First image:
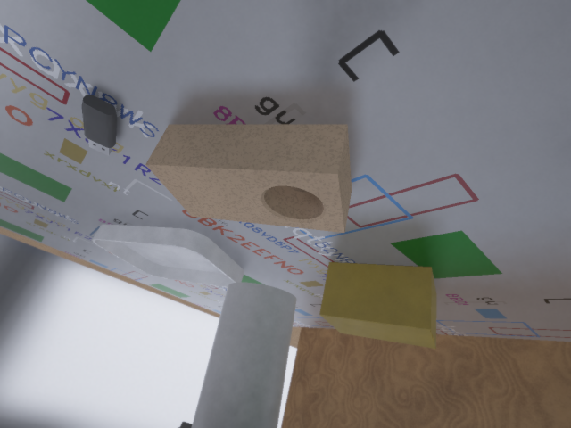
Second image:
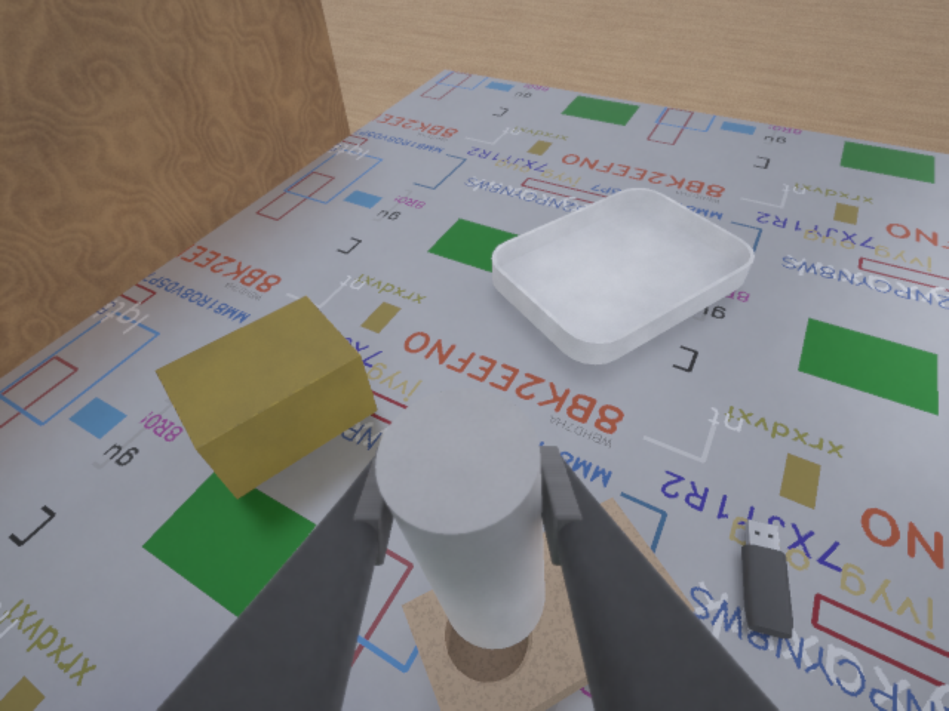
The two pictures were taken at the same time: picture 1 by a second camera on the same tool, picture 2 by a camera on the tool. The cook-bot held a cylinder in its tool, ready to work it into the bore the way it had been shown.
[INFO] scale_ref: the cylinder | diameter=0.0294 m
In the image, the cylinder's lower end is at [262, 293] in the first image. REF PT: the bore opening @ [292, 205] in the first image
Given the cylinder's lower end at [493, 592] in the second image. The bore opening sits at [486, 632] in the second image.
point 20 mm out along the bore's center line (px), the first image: [283, 242]
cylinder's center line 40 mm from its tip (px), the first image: [240, 402]
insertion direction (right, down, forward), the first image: [0.24, -0.85, 0.47]
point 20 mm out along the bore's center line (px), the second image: [485, 616]
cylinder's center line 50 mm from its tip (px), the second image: [474, 519]
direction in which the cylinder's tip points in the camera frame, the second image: [0.12, 0.66, 0.75]
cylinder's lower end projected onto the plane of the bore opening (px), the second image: [495, 633]
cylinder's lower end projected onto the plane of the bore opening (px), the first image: [287, 203]
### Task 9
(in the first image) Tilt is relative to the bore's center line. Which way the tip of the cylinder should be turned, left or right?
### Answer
It should be turned to the right.
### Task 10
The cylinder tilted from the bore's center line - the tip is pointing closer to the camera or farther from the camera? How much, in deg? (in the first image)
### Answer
0°
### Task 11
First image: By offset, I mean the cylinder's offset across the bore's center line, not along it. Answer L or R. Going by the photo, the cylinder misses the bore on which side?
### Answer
L
